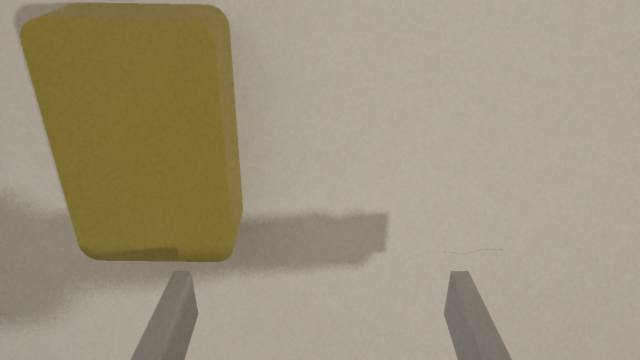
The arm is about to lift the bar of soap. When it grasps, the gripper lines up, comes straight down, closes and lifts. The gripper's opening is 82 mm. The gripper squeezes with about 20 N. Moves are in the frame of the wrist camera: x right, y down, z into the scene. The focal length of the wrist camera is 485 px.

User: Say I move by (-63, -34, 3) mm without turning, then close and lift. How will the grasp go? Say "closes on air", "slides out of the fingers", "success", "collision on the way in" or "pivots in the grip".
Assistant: success

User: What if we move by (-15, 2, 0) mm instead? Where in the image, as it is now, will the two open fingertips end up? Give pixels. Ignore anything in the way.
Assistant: (147, 299) and (399, 299)

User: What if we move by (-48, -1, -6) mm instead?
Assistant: (37, 294) and (299, 293)
